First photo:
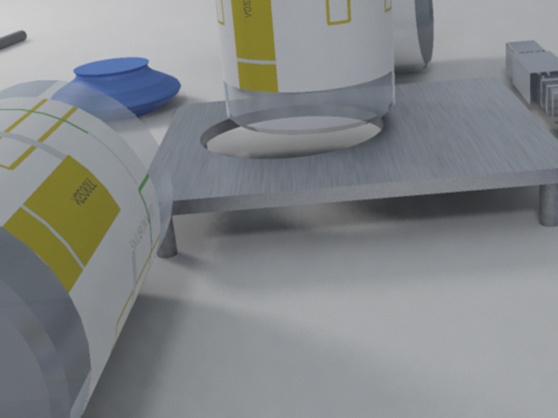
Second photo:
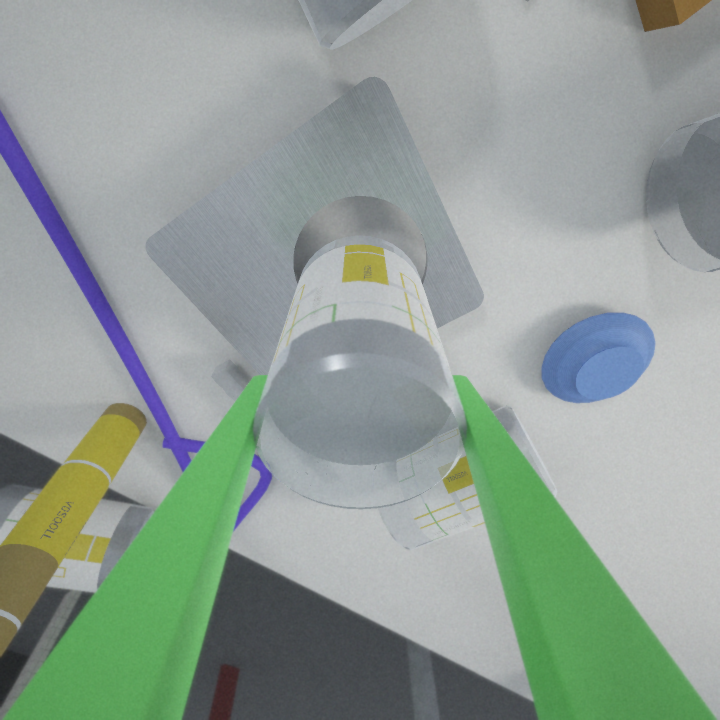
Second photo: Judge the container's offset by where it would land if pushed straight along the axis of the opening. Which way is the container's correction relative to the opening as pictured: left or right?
Right
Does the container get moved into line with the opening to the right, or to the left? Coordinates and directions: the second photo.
right
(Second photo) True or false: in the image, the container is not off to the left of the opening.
False
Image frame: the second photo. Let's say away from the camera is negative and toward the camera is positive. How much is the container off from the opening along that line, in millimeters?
-11.1 mm
